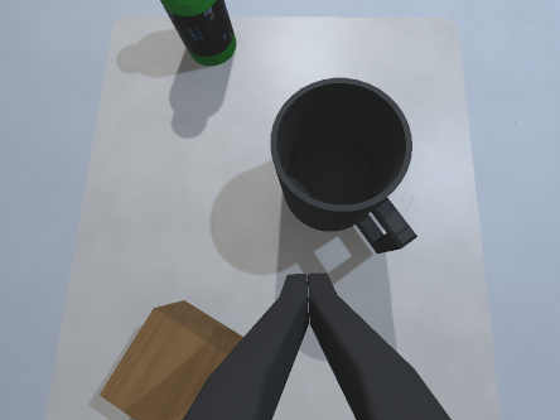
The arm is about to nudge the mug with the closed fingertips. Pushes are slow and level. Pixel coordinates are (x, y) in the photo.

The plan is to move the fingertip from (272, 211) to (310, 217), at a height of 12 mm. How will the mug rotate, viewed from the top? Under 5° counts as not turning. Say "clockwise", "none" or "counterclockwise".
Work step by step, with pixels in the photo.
In the photo, it goes mostly right.
The center of mass is at (338, 176). Projected to the push's height, it's at (335, 186).
The push's line passes below the center of mass.
Pushing right, below the center of mass, turns it counterclockwise.
Answer: counterclockwise
